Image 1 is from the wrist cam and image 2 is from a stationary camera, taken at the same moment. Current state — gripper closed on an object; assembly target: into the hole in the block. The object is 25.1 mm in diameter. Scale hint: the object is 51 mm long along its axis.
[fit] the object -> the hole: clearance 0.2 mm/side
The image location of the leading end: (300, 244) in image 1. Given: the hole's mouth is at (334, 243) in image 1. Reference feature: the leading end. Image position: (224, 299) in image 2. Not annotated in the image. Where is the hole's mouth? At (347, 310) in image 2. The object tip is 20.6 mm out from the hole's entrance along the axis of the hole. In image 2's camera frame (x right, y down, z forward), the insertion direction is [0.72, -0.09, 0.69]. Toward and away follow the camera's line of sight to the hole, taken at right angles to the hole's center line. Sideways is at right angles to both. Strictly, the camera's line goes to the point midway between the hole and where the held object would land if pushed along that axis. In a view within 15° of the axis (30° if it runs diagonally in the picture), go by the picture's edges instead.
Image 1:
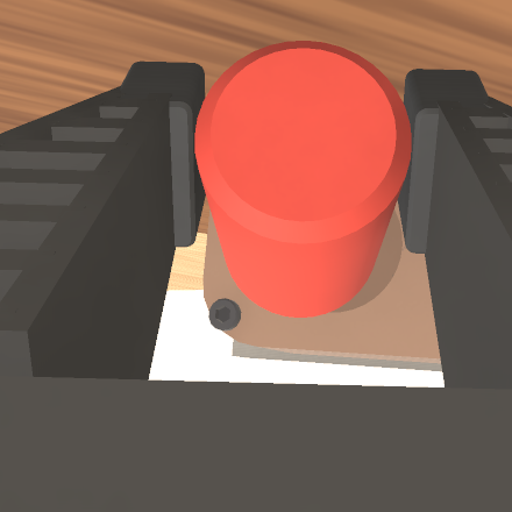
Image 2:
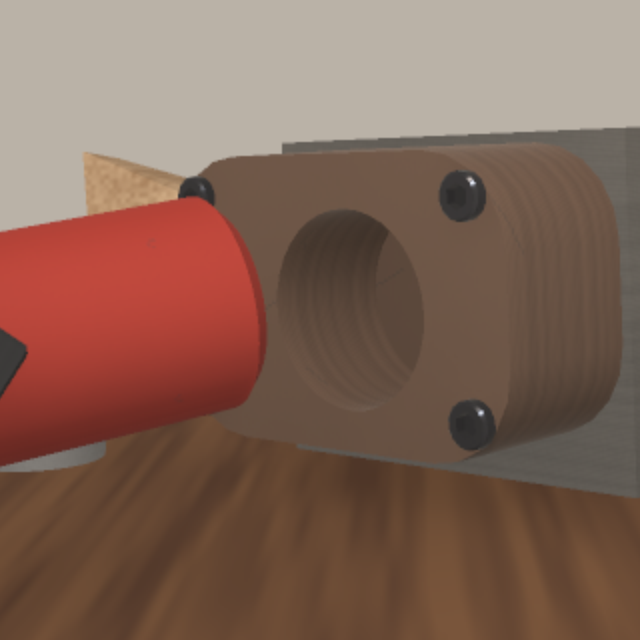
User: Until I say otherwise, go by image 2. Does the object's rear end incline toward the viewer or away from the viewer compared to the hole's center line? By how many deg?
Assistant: 18 degrees away
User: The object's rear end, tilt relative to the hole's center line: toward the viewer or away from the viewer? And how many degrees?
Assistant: 18 degrees away
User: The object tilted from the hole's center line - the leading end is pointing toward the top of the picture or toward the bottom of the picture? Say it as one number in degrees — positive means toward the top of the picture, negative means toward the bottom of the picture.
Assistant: 4
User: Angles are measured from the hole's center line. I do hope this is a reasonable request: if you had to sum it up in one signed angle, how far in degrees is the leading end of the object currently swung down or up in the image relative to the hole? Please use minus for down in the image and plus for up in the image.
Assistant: +4°
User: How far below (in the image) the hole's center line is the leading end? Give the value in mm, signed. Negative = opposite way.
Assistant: -3.5
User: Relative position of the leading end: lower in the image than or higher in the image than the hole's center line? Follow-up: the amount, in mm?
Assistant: 3.5 mm higher
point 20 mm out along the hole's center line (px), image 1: (303, 223)
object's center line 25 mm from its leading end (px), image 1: (301, 198)
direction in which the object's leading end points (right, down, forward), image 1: [-0.01, 0.32, 0.95]
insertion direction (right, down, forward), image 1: [0.29, 0.23, 0.93]
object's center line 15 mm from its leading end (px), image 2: (105, 325)
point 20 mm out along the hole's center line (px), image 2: (229, 329)
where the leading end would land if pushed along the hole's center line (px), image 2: (346, 282)
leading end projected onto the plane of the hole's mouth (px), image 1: (332, 262)
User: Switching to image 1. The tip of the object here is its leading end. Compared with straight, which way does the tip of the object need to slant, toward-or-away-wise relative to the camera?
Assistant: Toward the camera
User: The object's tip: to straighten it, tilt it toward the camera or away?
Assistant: Toward, by 12°.
